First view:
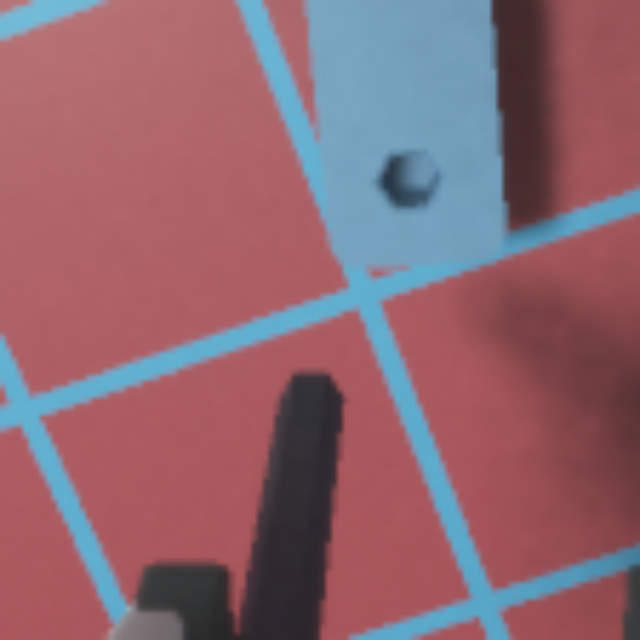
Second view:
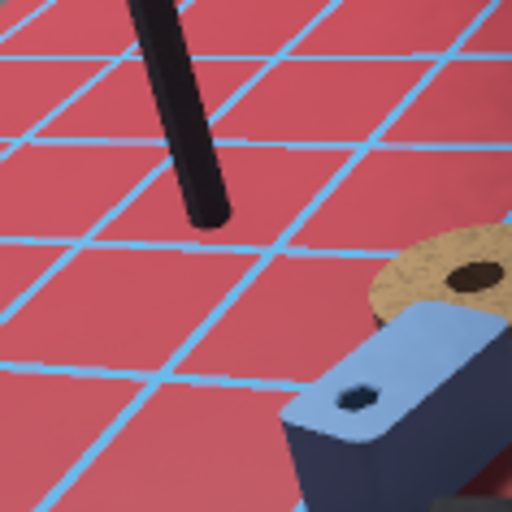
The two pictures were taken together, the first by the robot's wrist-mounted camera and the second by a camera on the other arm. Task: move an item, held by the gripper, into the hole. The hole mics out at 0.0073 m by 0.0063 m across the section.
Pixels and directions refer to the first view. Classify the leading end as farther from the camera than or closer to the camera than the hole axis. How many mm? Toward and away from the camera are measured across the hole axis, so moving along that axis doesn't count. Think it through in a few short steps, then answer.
The first view: leading end at [312, 396], hole at [410, 181]
The second view: leading end at [212, 222], hole at [357, 397]
Let g be the gap along the axis, d the offset away from the first view's camera, and s the offset to the right in the first view
s ≈ -8.8 mm
In the first view it looks 21.6 mm out along the axis: 0.29 g + 0.95 d + 0.06 s = 21.6
In the second view it looks 31.5 mm out along the axis: 0.85 g - 0.29 d - 0.44 s = 31.5
Solving: g = 36.6 mm, d = 12.1 mm
Answer: farther, 12.1 mm
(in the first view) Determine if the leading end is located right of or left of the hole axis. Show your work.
Leading end at [312, 396], hole at [410, 181]
Gap along the axis ≈ 36.6 mm
Pushed straight in, it lands at [327, 274]
Its miss has a component of 75.2 px left
Scale that way ≈ 8.5 px/mm
Offset = 75.2 / 8.5 = 8.8 mm
Answer: left
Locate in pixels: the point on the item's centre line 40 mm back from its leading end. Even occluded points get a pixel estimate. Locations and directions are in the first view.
[284, 589]
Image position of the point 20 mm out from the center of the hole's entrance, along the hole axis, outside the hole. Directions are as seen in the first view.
[409, 236]
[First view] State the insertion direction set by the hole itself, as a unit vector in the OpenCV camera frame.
[-0.01, -0.34, 0.94]
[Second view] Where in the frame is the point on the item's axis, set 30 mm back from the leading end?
[162, 44]
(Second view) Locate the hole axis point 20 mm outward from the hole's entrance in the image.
[331, 292]
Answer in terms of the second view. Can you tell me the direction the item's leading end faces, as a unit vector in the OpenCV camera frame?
[0.17, 0.87, 0.46]
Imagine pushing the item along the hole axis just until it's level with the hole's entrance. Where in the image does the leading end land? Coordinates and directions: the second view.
[266, 417]
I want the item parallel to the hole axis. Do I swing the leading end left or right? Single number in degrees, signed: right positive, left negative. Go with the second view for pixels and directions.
0
